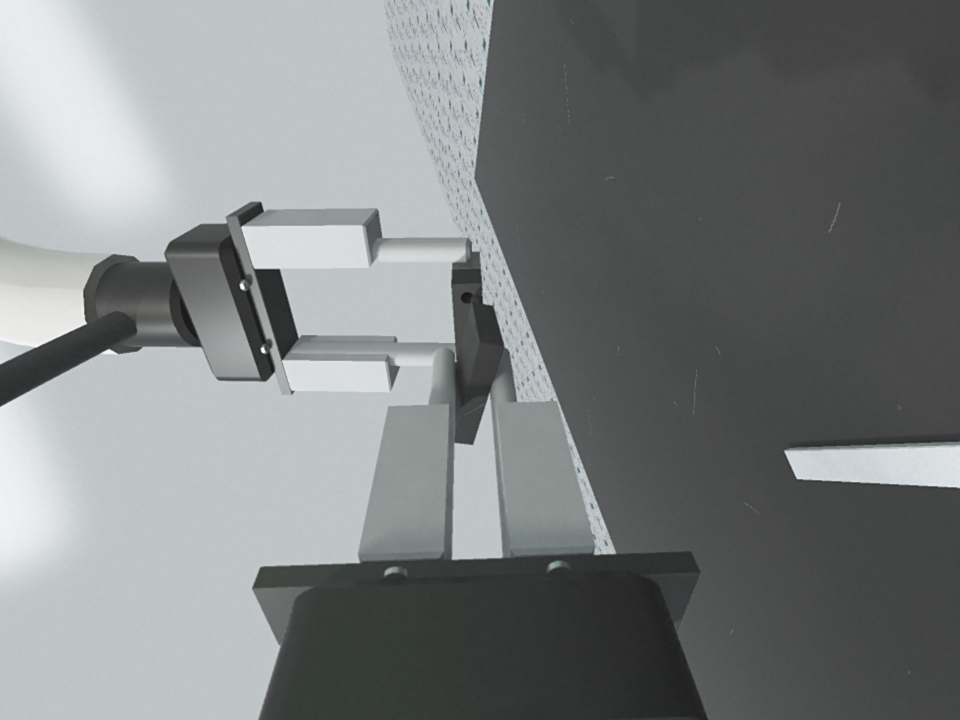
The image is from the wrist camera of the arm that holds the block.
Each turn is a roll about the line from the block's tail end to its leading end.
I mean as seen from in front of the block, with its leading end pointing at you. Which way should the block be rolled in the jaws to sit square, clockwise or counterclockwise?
Clockwise
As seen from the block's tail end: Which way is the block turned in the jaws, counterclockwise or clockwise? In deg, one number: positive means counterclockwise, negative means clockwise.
-15
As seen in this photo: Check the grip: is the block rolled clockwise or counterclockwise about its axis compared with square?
Clockwise
